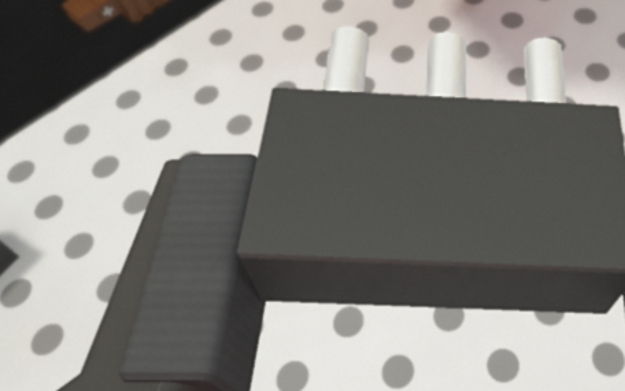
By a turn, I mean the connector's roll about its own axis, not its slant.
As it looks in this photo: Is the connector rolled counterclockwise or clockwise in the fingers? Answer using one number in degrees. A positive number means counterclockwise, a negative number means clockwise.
-6.5
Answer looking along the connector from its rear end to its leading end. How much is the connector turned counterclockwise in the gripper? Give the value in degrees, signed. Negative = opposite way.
-6.5
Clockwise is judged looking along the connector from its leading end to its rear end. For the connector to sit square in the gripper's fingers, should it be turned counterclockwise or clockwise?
clockwise
